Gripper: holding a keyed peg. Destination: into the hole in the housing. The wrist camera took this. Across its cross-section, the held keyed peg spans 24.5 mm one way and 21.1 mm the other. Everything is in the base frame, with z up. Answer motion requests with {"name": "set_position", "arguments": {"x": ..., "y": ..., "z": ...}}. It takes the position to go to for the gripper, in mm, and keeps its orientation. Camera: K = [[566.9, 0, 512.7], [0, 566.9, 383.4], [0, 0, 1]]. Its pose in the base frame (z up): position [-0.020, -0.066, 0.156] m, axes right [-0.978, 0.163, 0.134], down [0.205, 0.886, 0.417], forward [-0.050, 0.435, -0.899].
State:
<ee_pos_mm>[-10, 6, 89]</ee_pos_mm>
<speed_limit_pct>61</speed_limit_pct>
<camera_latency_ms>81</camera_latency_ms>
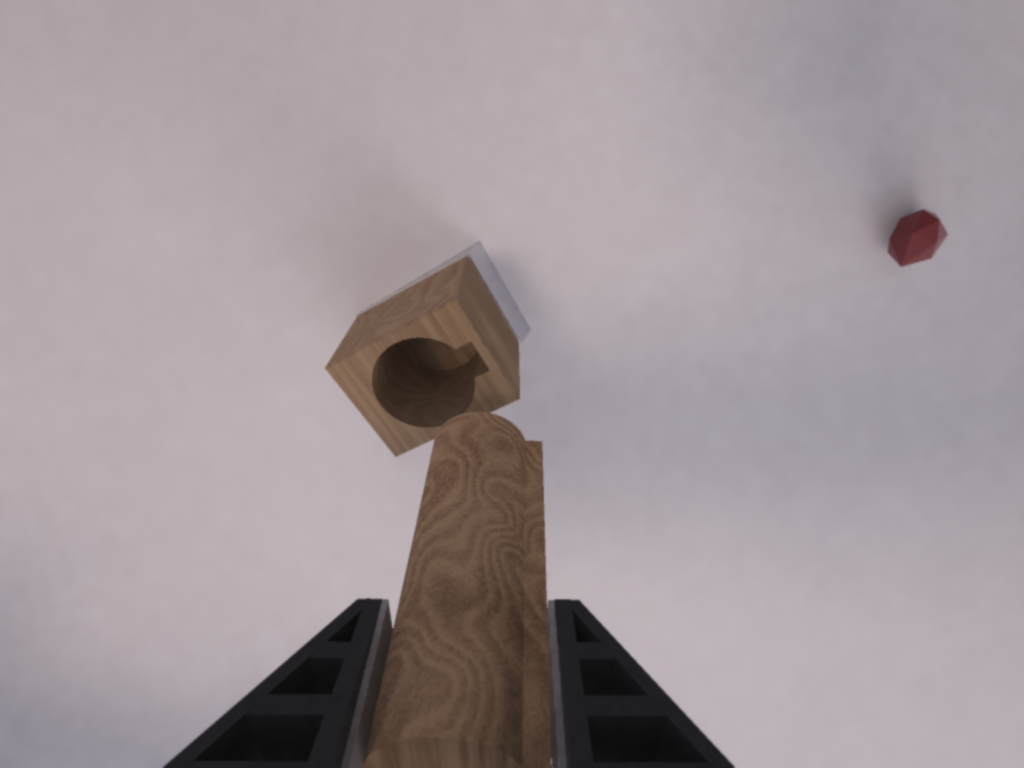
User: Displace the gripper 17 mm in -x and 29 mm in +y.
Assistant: {"name": "set_position", "arguments": {"x": -27, "y": 35, "z": 89}}

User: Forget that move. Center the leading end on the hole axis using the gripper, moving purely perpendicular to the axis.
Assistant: {"name": "set_position", "arguments": {"x": 1, "y": -7, "z": 88}}

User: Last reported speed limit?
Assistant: 61%
